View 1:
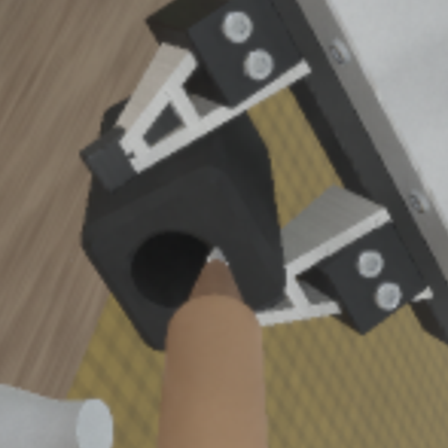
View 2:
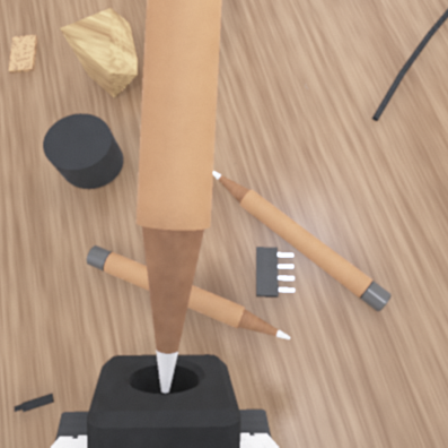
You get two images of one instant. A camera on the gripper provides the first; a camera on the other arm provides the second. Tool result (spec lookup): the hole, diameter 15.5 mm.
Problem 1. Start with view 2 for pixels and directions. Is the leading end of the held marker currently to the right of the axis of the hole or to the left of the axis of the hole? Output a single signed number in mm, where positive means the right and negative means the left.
0
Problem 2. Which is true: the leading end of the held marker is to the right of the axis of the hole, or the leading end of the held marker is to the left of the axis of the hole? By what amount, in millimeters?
0 mm
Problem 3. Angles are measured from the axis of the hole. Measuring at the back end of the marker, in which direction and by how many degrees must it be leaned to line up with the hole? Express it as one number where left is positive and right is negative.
+2.5°
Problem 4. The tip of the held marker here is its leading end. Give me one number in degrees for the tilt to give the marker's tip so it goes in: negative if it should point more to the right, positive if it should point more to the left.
-2.5°
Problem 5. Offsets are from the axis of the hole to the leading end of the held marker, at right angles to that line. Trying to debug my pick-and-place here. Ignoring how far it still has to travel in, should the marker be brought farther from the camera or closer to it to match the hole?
Farther
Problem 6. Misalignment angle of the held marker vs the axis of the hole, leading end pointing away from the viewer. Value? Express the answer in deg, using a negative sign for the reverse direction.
-0.3
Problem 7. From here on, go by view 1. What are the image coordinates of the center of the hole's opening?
x=173, y=273
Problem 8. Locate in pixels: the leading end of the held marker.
x=216, y=251
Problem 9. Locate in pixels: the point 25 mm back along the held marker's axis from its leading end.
x=215, y=313
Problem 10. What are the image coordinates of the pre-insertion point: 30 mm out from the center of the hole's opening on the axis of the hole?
x=170, y=356
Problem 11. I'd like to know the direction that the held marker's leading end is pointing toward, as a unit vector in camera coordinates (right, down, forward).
[-0.01, -0.38, 0.92]
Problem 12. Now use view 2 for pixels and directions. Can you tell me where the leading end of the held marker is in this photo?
x=165, y=391
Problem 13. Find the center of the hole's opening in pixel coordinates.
x=164, y=374
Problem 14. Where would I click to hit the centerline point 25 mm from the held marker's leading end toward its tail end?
x=171, y=267
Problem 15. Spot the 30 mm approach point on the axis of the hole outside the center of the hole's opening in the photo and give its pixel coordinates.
x=164, y=237
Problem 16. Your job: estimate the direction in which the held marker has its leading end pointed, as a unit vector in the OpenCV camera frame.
[-0.05, 1.00, 0.01]
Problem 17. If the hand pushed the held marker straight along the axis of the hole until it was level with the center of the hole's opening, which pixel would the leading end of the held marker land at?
x=165, y=394
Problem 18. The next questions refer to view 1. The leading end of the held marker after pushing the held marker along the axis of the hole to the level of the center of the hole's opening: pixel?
x=216, y=249
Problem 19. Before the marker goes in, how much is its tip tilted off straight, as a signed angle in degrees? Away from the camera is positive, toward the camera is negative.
+2.0°
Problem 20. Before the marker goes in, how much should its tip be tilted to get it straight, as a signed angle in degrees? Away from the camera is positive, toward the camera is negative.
-2.0°
